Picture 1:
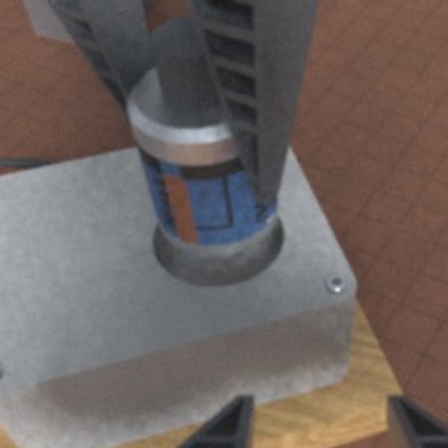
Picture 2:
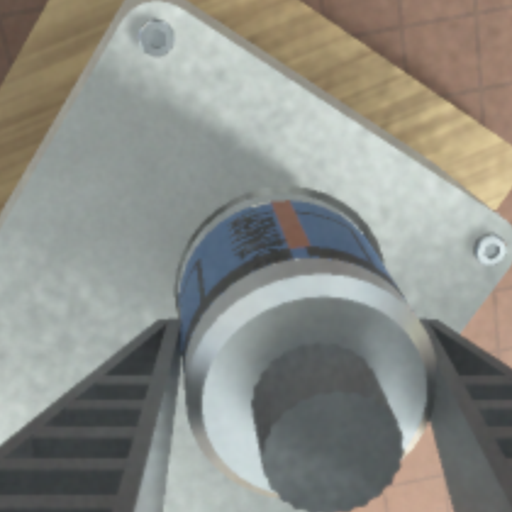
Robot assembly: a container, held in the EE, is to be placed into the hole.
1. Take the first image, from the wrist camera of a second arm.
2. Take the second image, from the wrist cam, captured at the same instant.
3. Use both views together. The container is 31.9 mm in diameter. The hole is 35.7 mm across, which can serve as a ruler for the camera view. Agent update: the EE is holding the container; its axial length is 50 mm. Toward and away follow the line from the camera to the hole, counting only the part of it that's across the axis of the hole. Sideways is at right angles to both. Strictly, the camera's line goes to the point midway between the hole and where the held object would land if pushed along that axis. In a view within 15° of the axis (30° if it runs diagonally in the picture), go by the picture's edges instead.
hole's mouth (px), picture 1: (218, 236)
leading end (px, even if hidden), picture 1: (219, 217)
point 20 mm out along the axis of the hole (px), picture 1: (209, 178)
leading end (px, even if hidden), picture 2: (277, 285)
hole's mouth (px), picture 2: (281, 289)
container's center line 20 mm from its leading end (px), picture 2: (295, 338)
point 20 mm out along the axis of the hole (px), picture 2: (302, 340)
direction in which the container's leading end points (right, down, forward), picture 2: [-0.10, -0.36, 0.93]
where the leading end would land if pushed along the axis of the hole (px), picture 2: (274, 275)
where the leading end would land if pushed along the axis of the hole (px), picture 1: (221, 228)

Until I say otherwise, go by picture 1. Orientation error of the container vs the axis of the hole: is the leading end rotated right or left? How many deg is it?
1° right

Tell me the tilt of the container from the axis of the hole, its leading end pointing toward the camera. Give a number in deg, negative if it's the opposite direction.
1

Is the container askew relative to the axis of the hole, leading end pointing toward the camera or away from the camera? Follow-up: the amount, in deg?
1° toward

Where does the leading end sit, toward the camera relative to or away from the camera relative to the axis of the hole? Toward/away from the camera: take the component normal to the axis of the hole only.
away

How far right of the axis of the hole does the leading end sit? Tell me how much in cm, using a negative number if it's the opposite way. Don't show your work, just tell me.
0.1

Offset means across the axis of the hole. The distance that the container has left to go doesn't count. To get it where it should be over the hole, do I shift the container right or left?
left
